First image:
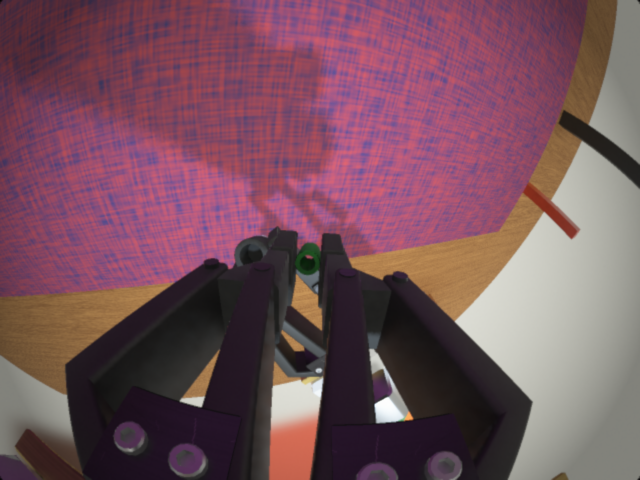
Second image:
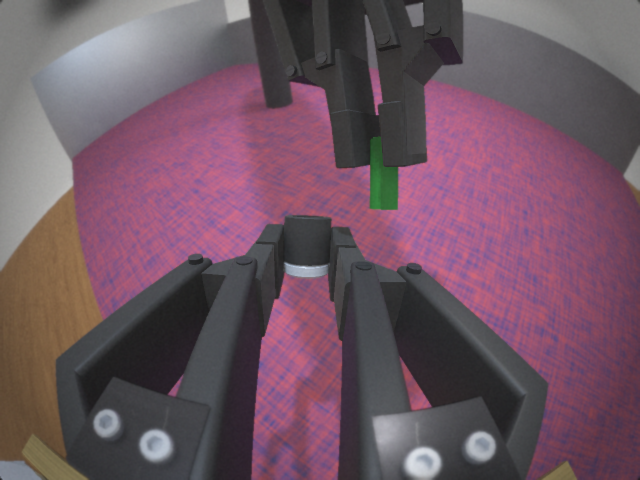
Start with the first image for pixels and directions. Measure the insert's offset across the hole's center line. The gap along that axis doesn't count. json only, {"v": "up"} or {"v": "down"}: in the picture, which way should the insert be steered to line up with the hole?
{"v": "down"}
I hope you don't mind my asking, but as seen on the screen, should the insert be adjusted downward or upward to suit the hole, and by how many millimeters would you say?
Downward, 3.0 mm
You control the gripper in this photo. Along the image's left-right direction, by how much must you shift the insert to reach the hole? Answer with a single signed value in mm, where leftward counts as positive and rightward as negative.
+31.6 mm
